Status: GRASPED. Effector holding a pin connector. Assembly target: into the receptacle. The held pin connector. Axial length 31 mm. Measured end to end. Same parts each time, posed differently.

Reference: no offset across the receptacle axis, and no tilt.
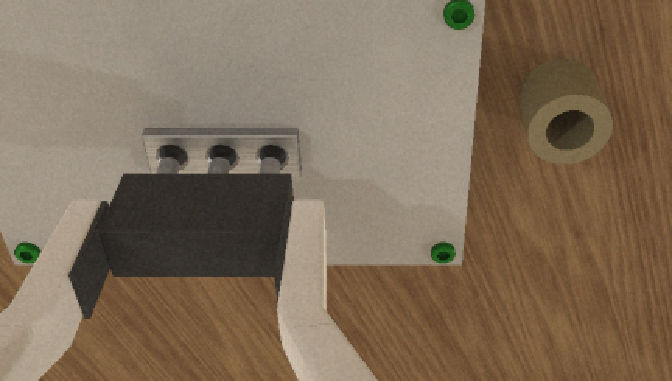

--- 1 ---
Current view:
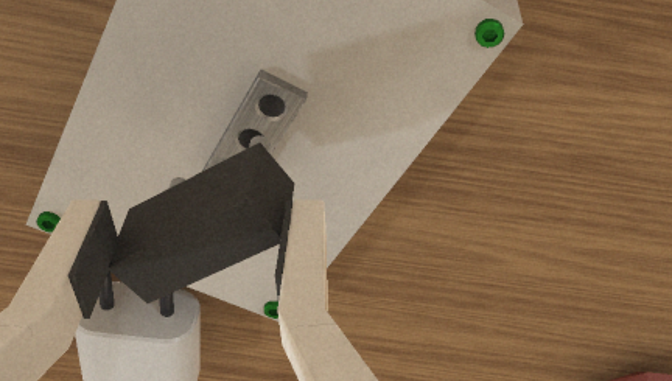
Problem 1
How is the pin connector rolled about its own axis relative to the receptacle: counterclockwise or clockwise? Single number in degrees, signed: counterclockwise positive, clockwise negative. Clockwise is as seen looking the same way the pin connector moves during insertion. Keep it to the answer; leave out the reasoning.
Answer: -28

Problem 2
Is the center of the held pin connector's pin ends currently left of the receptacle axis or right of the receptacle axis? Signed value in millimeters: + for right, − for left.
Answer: -5.8

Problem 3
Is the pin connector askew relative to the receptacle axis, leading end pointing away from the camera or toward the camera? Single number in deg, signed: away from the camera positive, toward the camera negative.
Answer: 2

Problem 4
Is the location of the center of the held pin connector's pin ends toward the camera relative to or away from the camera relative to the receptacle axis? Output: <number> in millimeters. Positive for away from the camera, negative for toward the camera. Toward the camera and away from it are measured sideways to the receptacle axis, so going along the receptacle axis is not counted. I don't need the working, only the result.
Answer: -0.3
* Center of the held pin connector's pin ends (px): (219, 164)
